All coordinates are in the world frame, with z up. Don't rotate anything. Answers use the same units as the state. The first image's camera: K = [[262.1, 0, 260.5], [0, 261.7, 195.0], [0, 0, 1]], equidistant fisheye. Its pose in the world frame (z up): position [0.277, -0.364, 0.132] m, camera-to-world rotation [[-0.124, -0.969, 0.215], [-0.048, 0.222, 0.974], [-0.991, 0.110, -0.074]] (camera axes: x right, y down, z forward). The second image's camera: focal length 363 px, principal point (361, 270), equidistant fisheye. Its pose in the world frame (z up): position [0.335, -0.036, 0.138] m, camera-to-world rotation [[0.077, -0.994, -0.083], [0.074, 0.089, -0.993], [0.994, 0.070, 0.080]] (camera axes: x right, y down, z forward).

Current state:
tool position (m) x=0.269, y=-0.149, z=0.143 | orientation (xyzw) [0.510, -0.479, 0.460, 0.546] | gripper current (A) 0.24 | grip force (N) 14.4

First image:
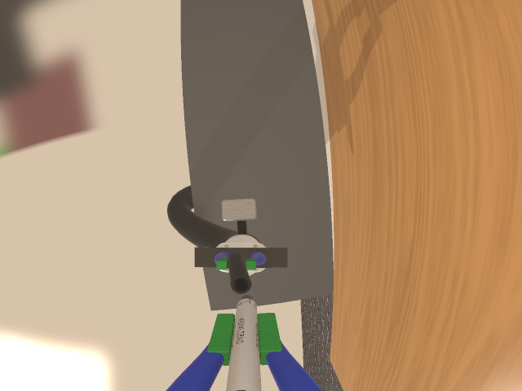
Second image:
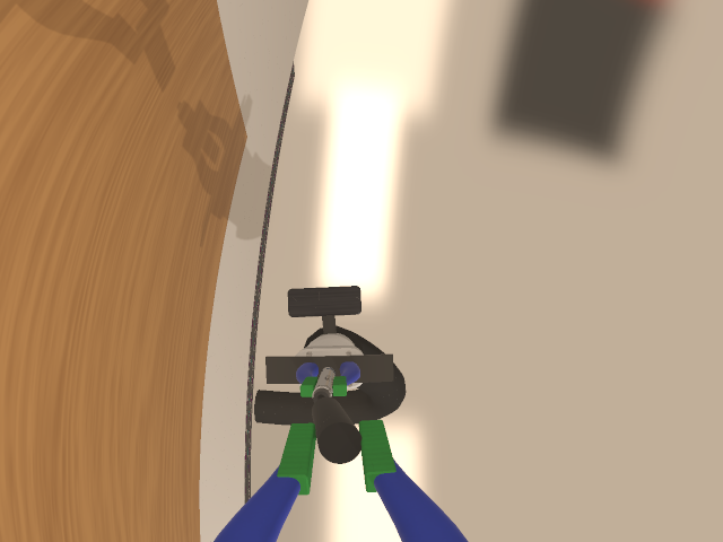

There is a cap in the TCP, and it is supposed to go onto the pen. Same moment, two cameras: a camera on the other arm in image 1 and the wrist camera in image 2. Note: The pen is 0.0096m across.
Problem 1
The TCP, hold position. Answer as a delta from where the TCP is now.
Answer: x=0.000, y=0.000, z=0.000
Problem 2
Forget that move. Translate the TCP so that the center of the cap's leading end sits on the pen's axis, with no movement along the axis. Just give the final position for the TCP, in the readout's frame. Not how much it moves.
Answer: x=0.268, y=-0.149, z=0.139
